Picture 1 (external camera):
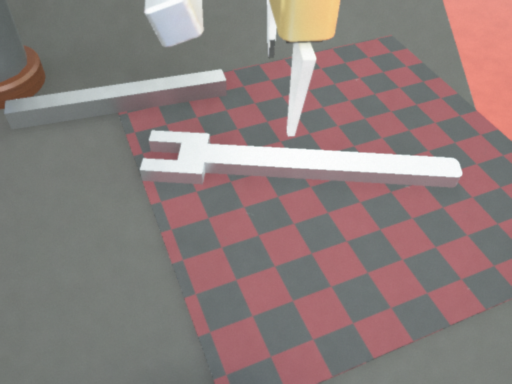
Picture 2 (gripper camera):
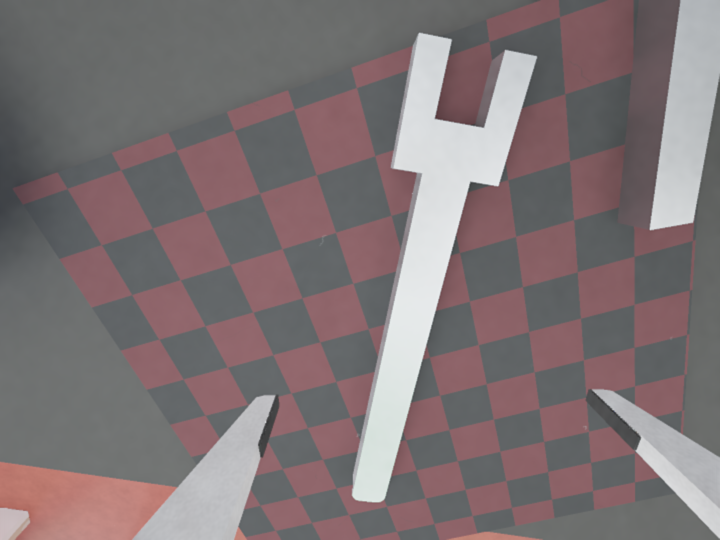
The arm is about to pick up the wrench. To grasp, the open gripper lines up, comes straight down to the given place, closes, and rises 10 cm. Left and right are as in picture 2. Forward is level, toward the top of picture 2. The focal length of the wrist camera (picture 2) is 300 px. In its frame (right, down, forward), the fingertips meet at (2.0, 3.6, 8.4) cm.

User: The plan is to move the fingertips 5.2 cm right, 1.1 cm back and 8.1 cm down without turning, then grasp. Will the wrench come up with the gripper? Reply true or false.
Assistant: false

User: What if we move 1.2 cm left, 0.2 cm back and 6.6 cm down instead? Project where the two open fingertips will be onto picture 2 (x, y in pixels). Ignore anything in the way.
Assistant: (288, 303) and (464, 300)

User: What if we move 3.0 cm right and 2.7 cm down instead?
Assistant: (378, 345) and (613, 340)

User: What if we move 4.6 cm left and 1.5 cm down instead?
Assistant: (149, 366) and (413, 361)

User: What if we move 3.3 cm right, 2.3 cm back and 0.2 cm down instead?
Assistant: (392, 453) and (668, 448)

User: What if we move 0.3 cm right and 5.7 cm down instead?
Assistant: (317, 308) and (504, 305)

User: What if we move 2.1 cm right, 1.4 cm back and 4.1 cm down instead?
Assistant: (354, 355) and (557, 352)

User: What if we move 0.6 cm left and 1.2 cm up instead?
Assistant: (243, 436) and (598, 429)

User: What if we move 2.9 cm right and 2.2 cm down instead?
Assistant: (376, 352) and (621, 348)
